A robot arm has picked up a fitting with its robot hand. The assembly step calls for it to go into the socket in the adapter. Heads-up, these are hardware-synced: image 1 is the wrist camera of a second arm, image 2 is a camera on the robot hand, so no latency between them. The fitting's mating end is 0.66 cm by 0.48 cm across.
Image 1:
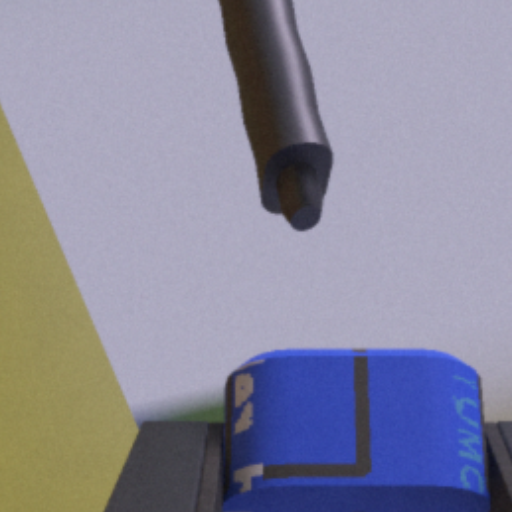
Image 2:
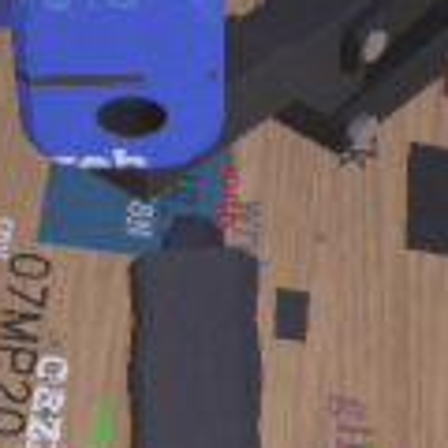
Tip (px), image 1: (305, 219)
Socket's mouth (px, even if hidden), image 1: (306, 382)
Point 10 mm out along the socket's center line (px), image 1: (305, 305)
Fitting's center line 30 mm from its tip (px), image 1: (257, 17)
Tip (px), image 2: (193, 226)
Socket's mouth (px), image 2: (131, 117)
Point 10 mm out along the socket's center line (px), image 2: (129, 178)
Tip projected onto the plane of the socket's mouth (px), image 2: (193, 117)
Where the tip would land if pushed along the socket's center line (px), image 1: (307, 355)

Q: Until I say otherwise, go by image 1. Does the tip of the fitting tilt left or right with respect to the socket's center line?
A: Right

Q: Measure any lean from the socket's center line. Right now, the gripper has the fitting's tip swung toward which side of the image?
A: Right

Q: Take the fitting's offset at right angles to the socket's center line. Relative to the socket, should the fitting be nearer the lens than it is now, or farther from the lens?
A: Farther

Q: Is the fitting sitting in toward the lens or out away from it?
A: in

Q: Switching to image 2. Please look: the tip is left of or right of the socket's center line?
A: Right

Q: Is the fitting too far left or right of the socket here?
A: right
